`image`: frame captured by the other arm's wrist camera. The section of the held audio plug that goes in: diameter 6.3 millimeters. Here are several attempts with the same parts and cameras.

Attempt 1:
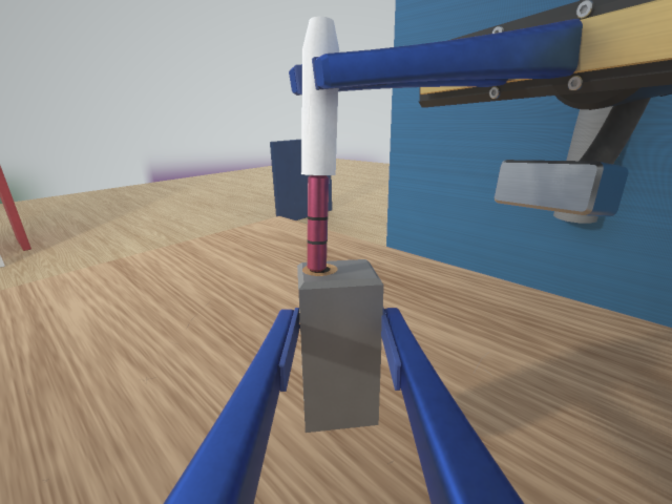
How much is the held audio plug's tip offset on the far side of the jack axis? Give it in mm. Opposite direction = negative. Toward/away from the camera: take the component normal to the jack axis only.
-3.8
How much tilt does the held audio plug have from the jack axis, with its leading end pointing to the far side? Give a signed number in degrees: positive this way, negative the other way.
-3
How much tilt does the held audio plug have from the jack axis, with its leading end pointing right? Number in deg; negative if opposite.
-3
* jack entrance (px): [320, 269]
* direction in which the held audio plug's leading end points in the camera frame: [-0.03, 0.97, 0.26]

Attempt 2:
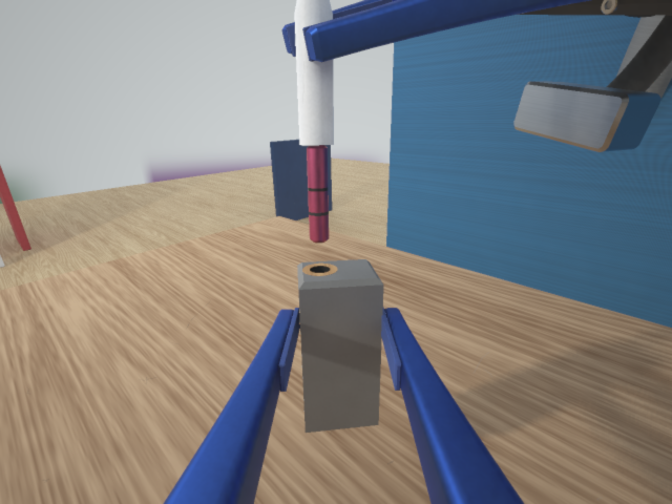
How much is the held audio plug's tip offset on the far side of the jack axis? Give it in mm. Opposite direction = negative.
0.0
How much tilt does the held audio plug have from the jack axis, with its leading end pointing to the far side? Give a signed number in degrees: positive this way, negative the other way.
0
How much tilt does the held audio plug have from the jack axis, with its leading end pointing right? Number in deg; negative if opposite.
0
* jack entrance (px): [320, 269]
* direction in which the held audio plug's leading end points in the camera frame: [0.01, 0.95, 0.31]

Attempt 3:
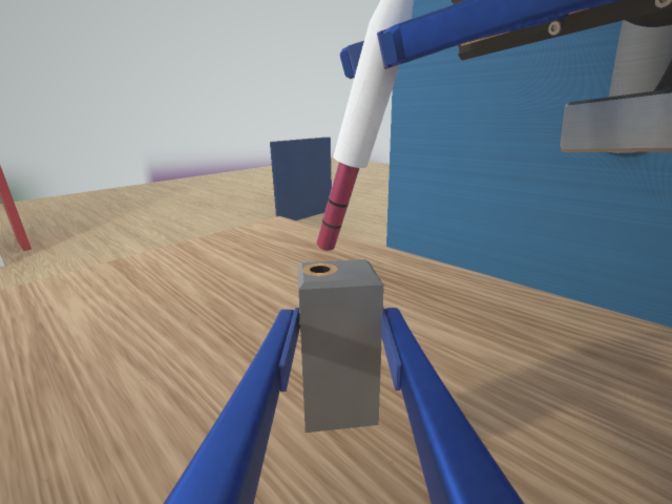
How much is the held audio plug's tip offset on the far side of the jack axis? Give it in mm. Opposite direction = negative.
+1.8
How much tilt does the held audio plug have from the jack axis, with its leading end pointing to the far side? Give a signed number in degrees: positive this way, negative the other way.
+14
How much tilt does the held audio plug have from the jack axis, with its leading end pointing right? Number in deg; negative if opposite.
-15
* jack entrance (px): [320, 269]
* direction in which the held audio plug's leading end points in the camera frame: [-0.26, 0.83, 0.50]
